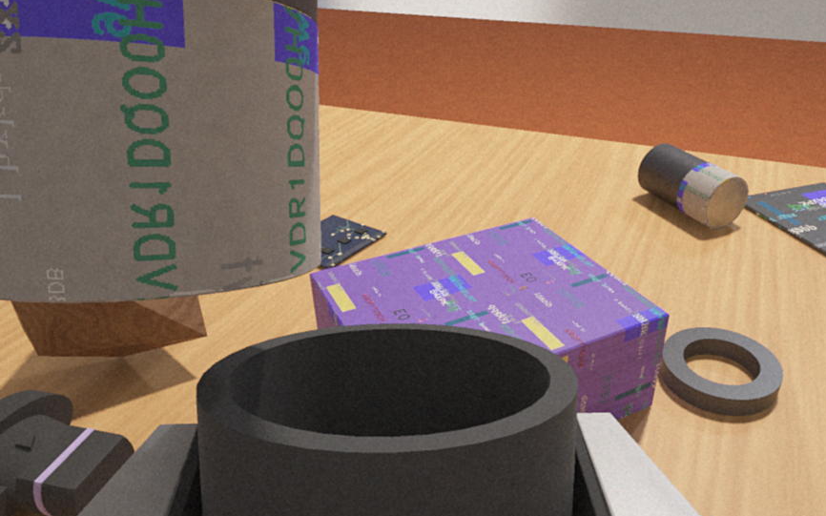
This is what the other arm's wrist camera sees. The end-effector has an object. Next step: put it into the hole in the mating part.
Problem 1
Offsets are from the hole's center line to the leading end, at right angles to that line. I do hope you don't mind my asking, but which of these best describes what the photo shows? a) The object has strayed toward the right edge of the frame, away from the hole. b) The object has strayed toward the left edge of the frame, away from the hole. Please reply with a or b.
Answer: b
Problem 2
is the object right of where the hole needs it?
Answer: no
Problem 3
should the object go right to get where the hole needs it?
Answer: yes
